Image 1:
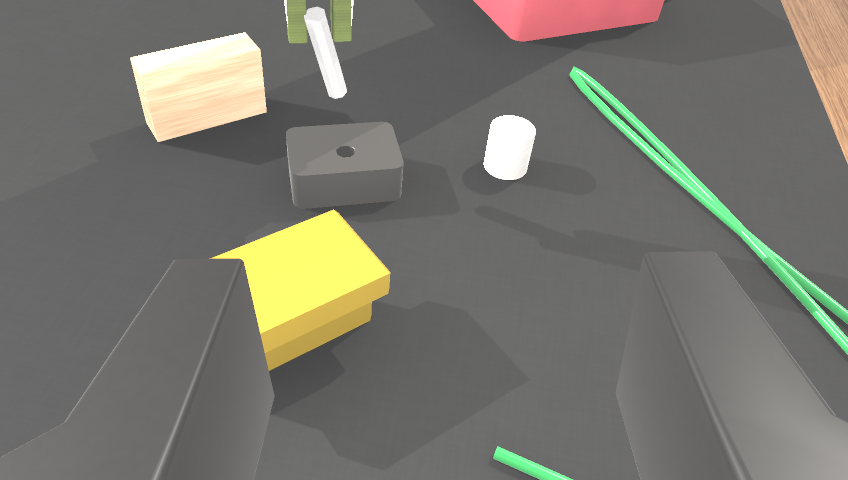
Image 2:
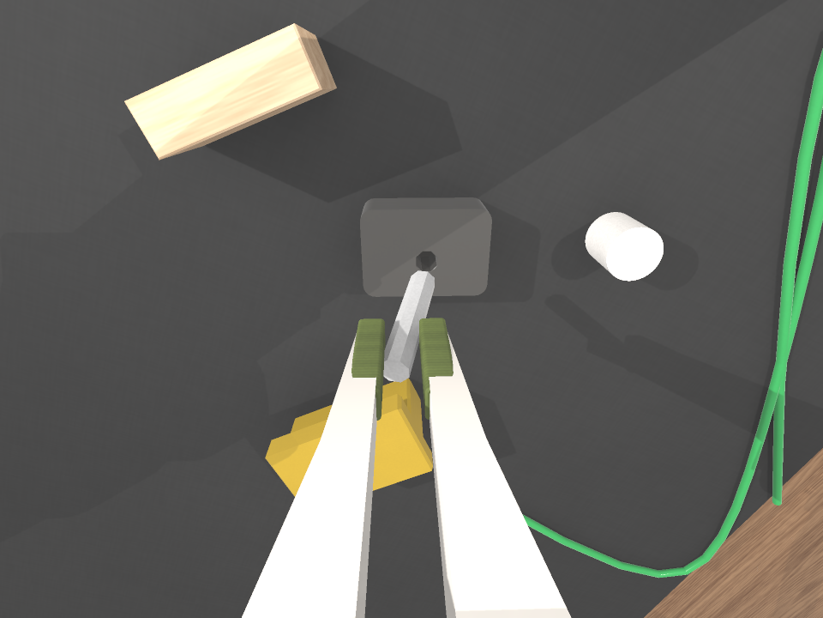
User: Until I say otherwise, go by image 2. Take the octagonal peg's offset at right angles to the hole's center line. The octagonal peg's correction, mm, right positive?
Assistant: 2.2 mm
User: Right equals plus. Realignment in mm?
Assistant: 2.2 mm
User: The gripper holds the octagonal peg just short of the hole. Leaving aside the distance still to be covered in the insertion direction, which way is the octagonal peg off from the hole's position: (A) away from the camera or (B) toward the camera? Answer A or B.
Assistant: B
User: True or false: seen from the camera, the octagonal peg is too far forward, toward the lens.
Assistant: True
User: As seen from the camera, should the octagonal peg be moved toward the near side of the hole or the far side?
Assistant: far
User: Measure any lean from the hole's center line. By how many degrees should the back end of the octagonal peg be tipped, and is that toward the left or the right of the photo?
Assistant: 15°, toward the right.
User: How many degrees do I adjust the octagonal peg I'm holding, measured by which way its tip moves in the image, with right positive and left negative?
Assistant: -15°
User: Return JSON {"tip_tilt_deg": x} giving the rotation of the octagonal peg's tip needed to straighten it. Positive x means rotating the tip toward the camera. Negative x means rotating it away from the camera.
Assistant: {"tip_tilt_deg": -11}
